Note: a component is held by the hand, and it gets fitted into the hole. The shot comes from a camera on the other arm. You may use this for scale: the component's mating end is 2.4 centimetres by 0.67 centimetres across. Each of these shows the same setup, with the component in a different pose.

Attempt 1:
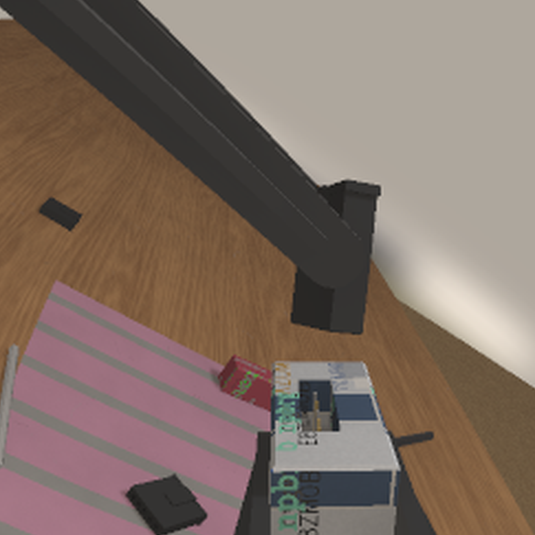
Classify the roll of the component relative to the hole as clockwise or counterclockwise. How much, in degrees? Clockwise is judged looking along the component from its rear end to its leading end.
16° counterclockwise
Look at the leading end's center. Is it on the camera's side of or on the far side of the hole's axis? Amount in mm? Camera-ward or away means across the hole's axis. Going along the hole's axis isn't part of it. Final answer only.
6.9 mm to the far side
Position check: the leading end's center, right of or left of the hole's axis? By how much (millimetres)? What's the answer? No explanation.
0.8 mm right
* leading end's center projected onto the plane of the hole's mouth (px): [321, 389]
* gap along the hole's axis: 13.5 mm

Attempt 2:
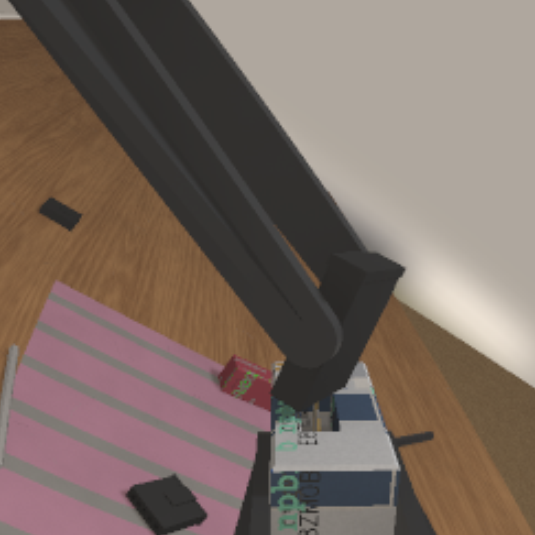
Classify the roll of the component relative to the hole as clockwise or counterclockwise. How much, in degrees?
28° clockwise
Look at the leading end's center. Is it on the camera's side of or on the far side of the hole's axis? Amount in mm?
1.5 mm to the camera's side
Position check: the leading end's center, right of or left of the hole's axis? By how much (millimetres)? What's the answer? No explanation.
1.6 mm left
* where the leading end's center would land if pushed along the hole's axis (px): [309, 406]
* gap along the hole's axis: 3.3 mm

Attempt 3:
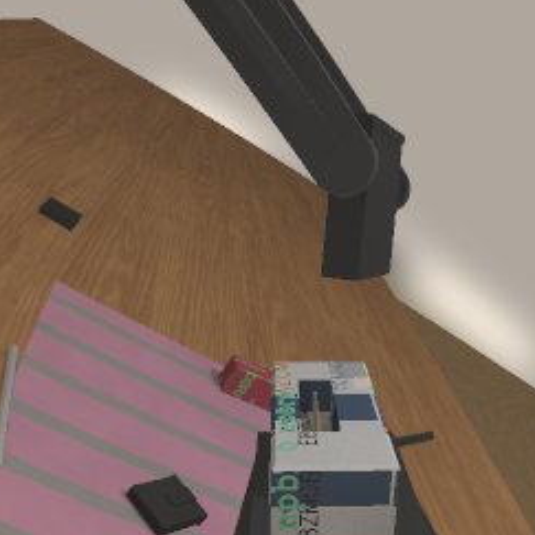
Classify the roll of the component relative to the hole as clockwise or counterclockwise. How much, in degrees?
23° clockwise
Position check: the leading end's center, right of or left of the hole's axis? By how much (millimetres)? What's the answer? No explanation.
7.1 mm right
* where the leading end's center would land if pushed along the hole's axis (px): [352, 403]
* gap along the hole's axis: 26.5 mm

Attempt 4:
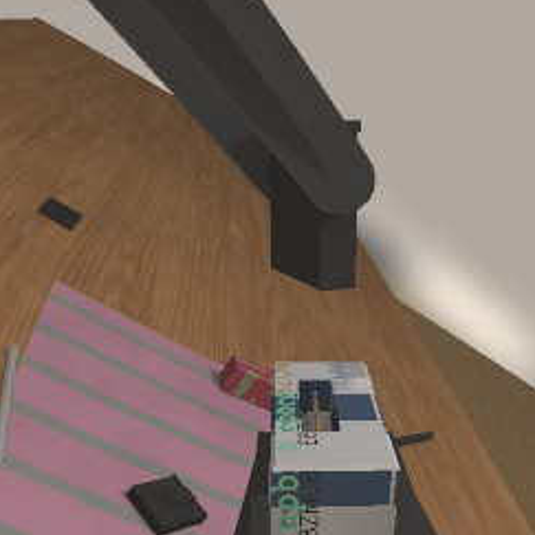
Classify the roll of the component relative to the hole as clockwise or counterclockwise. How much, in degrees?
21° counterclockwise
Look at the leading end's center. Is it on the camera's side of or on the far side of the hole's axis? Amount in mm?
1.8 mm to the camera's side
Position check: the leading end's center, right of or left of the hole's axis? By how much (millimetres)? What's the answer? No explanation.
2.0 mm left
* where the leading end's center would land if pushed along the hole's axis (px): [307, 406]
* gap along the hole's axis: 26.4 mm
